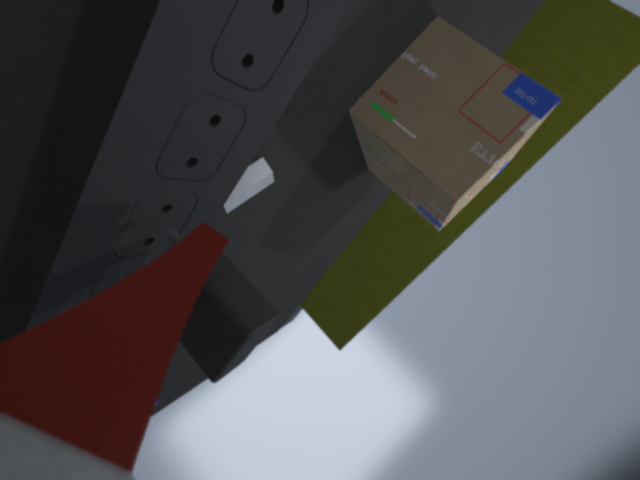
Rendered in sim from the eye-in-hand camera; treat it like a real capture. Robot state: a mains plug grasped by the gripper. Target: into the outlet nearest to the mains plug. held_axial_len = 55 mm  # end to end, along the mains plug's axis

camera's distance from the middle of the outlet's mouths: 15.5 cm
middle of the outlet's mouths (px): (157, 225)

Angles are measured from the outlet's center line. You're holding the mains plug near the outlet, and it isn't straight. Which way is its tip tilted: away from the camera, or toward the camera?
toward

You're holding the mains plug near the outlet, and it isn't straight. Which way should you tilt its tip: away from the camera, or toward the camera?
away

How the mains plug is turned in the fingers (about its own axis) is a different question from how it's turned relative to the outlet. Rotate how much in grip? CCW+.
-12°

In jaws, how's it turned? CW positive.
-12°
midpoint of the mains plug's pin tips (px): (161, 249)
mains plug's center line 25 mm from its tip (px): (198, 292)

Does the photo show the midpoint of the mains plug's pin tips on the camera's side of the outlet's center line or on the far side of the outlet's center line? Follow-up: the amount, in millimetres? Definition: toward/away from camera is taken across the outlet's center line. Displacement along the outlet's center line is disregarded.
2.1 mm to the far side
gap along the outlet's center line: 9.6 mm
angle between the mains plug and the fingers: 62°
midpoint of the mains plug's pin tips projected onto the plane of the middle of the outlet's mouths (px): (149, 233)

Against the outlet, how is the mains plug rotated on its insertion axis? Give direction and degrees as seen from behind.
Anticlockwise 6°

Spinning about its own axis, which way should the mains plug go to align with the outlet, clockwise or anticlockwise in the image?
It should go clockwise.

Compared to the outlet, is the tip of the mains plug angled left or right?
Left.

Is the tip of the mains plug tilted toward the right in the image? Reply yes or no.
no
